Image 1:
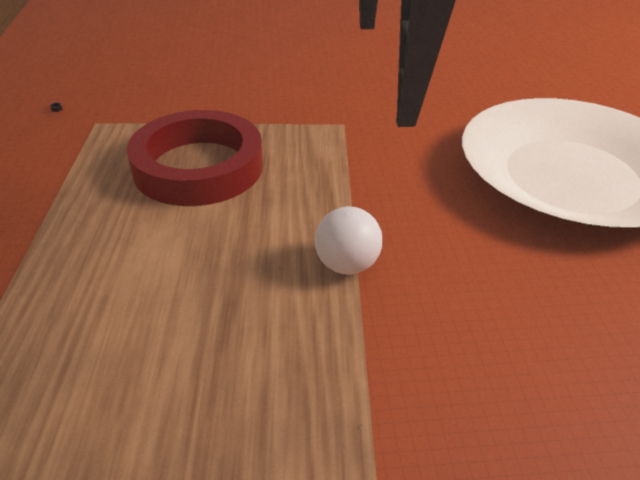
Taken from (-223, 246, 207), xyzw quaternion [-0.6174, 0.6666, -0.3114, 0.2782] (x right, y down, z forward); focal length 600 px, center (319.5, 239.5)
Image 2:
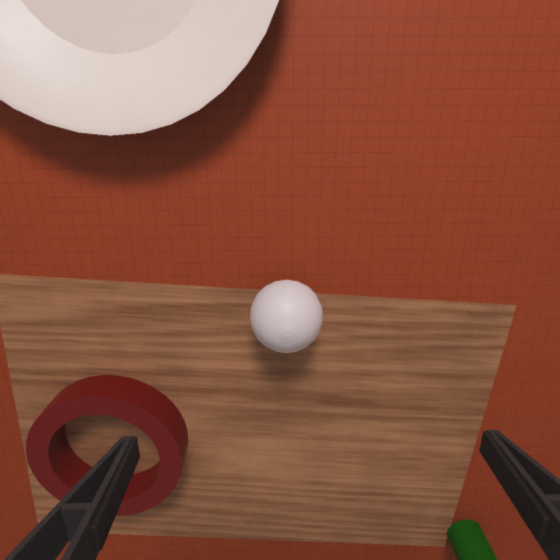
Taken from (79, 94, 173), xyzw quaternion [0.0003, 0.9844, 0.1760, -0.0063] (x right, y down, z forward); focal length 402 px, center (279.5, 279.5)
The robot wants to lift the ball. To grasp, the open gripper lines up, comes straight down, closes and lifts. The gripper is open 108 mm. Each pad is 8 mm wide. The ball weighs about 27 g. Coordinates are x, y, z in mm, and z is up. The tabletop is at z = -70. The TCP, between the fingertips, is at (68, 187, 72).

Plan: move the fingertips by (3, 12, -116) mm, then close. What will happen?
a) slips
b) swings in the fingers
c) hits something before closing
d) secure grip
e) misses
d
